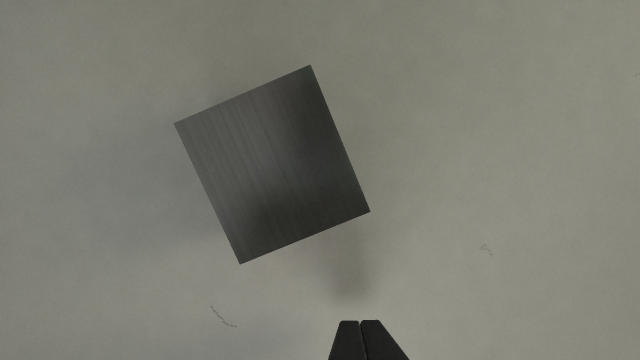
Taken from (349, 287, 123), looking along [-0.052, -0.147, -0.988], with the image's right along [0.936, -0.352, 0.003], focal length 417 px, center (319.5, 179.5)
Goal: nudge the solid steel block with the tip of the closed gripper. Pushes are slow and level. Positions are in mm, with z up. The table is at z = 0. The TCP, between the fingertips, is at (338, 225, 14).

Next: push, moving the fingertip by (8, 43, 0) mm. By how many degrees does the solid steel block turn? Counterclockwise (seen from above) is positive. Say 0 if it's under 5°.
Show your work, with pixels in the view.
The push goes from (359, 337) to (332, 189).
In the view, it goes mostly up.
The center of mass is at (280, 159).
The push's line passes right of the center of mass.
Pushing up, right of the center of mass, turns it counterclockwise.
Answer: 14

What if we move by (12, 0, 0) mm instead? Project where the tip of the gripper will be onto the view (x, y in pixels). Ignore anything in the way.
(400, 323)
